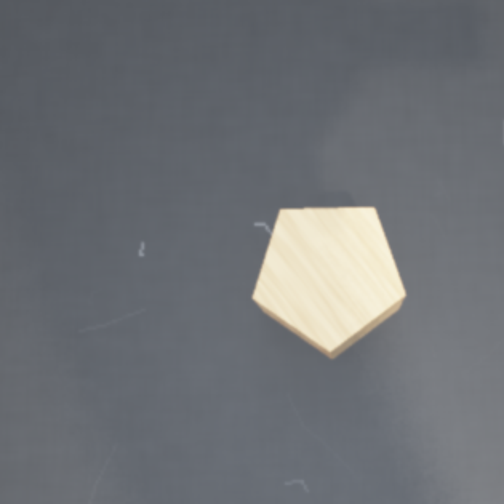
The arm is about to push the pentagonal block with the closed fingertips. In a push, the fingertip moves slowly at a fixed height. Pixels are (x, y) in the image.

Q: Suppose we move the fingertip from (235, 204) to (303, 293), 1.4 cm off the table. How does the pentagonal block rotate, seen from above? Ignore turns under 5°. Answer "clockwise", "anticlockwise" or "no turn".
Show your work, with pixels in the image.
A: In the image, it goes mostly down.
The center of mass is at (329, 281).
The push's line passes left of the center of mass.
Pushing down, left of the center of mass, turns it counterclockwise.
Answer: anticlockwise
